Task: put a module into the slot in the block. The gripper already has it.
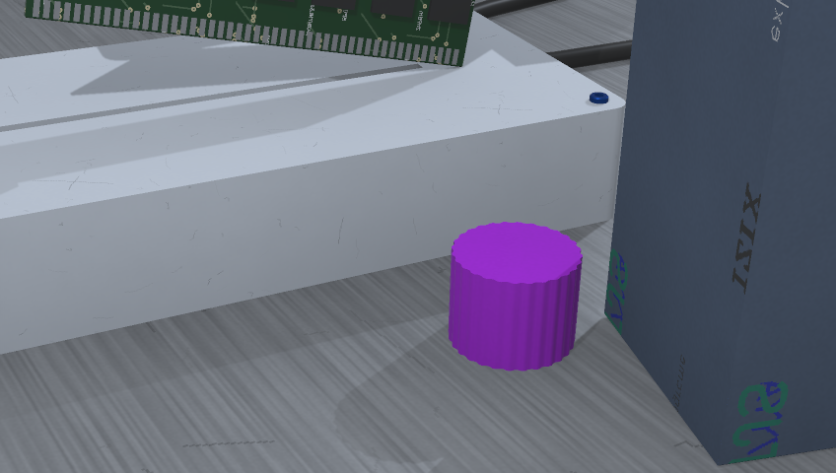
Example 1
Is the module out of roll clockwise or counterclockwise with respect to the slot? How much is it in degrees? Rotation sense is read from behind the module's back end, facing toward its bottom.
4 deg clockwise
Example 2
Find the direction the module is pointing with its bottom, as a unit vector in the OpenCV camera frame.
[-0.18, 0.94, 0.28]
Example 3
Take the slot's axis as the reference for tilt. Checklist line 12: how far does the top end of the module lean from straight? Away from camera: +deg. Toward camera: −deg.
10°
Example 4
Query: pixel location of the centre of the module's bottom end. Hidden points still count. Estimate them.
x=259, y=43
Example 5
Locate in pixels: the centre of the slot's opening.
x=215, y=96
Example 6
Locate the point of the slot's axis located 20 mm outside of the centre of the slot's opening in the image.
x=210, y=7
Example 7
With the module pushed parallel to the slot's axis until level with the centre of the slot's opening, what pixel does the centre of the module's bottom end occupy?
x=261, y=90
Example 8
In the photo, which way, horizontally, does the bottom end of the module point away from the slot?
Left
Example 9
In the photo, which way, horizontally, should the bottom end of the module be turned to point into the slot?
Right
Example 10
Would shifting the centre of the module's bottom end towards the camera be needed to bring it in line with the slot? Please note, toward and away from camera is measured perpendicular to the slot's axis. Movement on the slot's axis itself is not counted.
yes
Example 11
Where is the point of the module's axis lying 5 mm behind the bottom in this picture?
x=262, y=20
